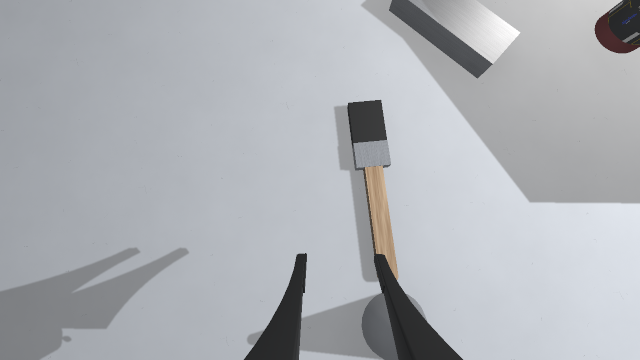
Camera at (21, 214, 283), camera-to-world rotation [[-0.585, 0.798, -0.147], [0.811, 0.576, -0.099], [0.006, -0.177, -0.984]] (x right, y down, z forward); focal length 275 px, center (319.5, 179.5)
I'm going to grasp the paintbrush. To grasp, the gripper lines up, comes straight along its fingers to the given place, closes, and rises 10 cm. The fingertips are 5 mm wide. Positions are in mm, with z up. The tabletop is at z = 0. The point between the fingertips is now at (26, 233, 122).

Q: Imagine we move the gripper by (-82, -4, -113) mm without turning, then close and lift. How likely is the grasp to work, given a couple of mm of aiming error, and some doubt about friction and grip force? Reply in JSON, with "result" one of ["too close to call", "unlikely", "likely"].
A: {"result": "likely"}
